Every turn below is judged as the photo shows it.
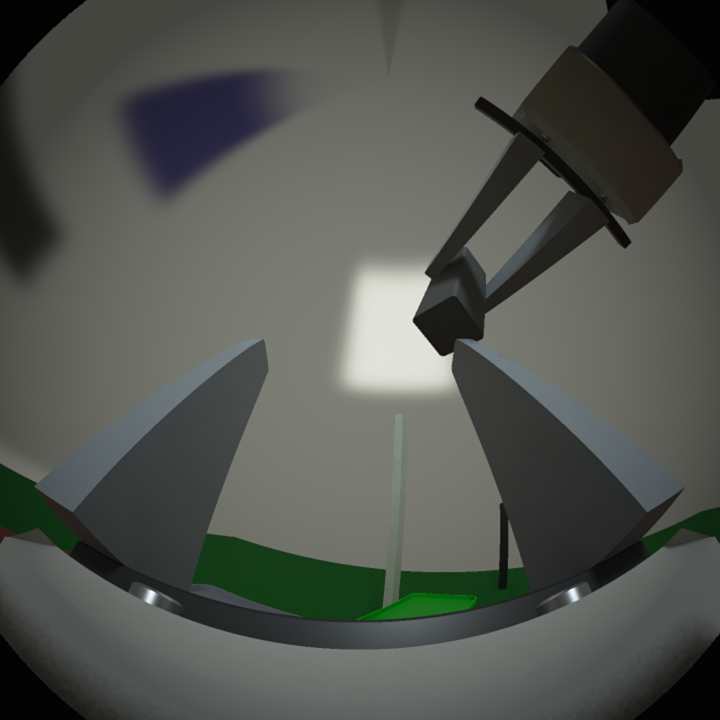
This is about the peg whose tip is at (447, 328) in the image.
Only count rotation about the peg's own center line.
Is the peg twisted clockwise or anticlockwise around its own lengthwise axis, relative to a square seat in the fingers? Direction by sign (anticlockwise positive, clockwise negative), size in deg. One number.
-15.7
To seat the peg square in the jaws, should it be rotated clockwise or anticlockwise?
Anticlockwise
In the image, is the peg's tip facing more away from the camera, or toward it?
Toward
